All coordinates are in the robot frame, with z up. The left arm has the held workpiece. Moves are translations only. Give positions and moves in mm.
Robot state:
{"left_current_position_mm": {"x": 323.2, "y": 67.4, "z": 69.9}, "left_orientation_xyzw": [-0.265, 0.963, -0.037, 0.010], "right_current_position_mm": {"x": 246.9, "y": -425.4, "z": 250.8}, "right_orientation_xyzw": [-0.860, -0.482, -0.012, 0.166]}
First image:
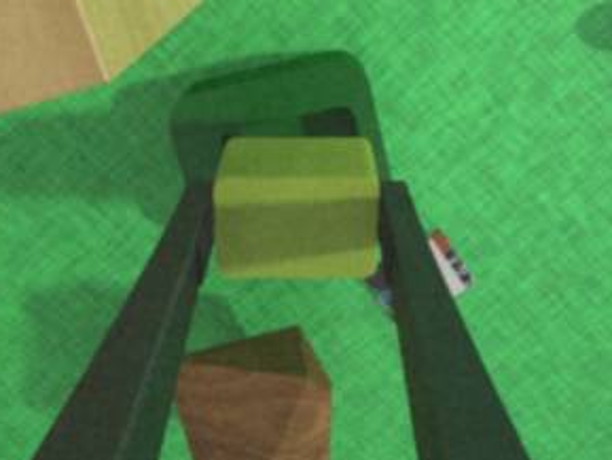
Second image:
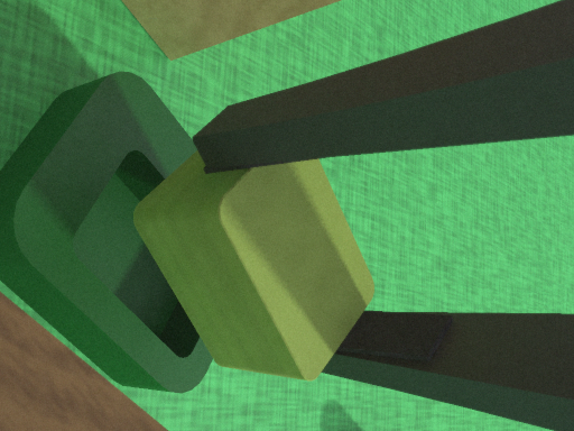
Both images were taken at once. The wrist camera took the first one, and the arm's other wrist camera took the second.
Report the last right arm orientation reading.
[-0.860, -0.482, -0.012, 0.166]

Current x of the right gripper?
246.9 mm

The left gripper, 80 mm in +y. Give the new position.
{"x": 323.2, "y": 147.4, "z": 69.9}

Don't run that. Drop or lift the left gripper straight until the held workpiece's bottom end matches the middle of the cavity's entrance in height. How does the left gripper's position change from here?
{"x": 0.0, "y": 0.0, "z": -15.9}
